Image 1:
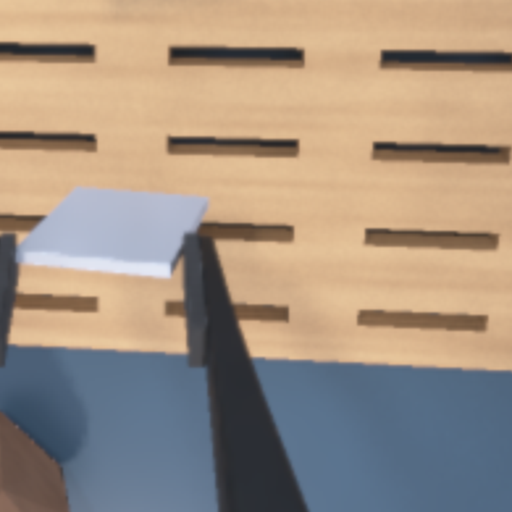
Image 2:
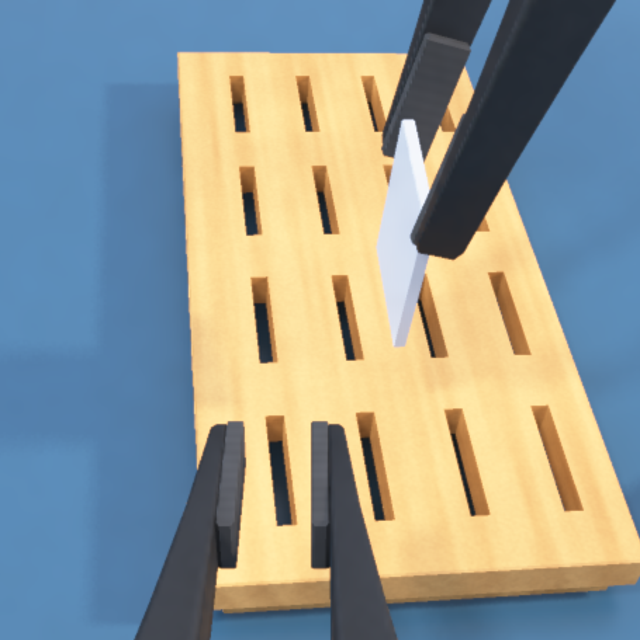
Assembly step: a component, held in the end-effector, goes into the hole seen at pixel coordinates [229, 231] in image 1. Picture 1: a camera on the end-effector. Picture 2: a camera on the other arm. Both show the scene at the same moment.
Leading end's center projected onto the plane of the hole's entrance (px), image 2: (377, 369)
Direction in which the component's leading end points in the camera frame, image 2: [-0.09, 0.55, 0.83]
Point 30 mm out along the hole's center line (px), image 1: (225, 292)
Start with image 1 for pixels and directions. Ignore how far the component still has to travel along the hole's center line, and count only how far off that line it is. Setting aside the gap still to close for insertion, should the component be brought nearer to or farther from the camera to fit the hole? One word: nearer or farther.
farther
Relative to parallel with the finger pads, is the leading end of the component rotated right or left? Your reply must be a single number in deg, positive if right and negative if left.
14
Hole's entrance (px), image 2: (428, 314)
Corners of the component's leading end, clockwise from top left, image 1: (77, 186), (208, 196), (208, 208), (77, 197)
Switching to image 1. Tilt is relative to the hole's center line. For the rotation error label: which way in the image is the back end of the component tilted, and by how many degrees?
Left, 8°
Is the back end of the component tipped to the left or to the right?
left
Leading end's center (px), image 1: (141, 197)
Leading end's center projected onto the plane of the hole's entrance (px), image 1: (152, 165)
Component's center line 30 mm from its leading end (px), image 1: (94, 259)
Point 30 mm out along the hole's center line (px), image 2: (452, 201)
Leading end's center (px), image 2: (390, 296)
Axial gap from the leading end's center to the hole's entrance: 20 mm
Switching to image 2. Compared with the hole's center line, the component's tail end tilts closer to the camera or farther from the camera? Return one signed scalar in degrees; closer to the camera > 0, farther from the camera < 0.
7
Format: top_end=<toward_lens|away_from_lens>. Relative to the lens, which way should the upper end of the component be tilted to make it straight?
top_end=away_from_lens
